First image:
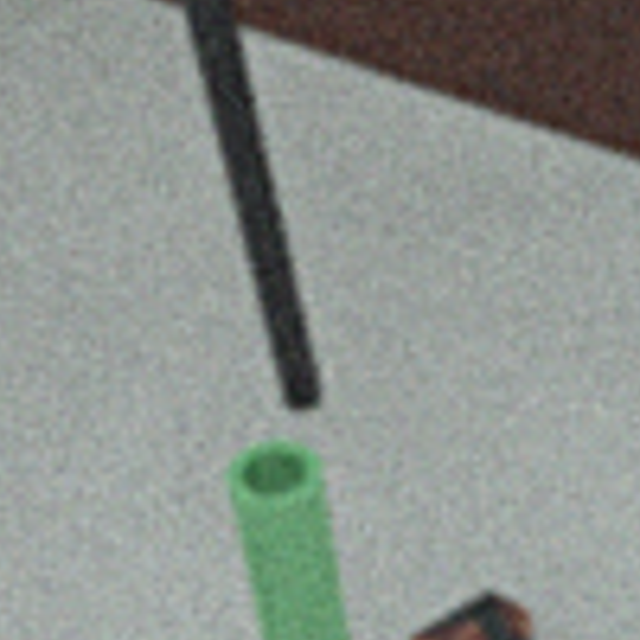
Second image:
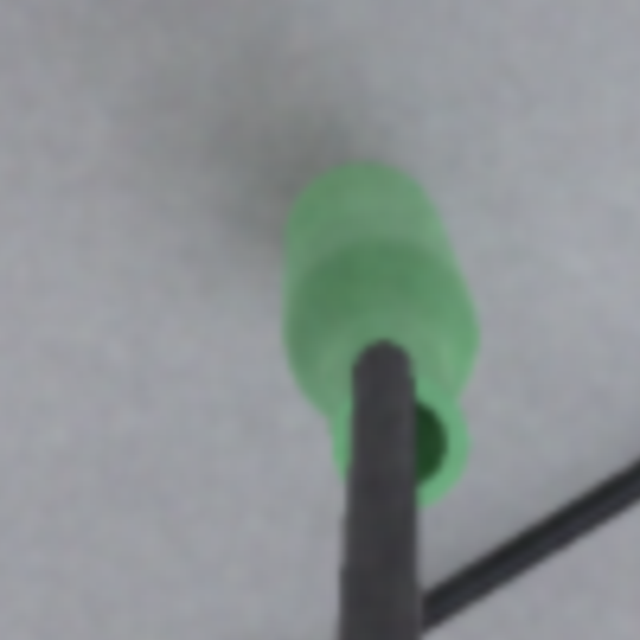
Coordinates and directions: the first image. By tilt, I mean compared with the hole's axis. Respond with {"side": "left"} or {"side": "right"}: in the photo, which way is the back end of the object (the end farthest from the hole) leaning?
{"side": "left"}

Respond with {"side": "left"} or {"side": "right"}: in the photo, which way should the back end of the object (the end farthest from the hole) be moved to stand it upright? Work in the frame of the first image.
{"side": "right"}

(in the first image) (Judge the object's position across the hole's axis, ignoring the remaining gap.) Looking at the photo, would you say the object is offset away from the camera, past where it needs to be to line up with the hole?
Yes

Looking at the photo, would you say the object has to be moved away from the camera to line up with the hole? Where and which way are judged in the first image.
No

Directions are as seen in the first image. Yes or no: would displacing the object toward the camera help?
Yes

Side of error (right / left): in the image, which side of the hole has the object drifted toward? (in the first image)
Right

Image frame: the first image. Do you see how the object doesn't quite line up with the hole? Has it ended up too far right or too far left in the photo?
It's ended up too far right.

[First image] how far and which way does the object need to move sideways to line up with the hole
4.5 mm left
